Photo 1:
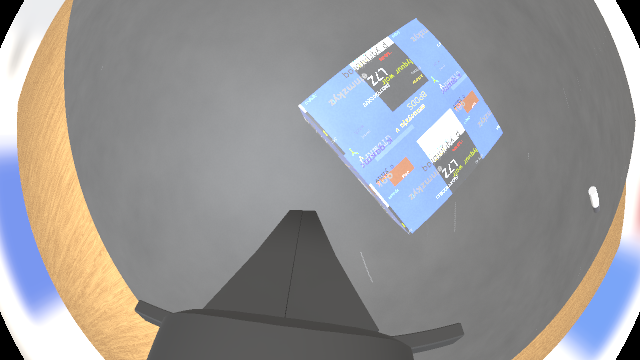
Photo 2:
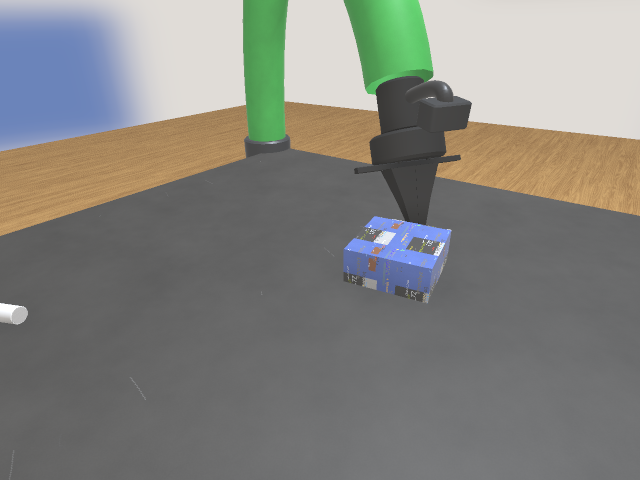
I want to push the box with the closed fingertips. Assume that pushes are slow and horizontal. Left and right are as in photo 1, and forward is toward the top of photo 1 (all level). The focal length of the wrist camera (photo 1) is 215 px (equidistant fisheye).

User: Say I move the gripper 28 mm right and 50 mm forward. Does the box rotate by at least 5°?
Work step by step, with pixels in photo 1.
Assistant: The push goes from (303, 213) to (354, 123).
In photo 1, it goes mostly up.
The center of mass is at (407, 121). Projected to the push's height, it's at (400, 124).
The push's line passes left of the center of mass.
Pushing up, left of the center of mass, turns it clockwise.
Answer: Yes.

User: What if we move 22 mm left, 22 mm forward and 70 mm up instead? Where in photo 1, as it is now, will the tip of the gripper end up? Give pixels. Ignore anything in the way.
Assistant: (191, 196)

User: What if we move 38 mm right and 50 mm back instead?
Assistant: (365, 286)
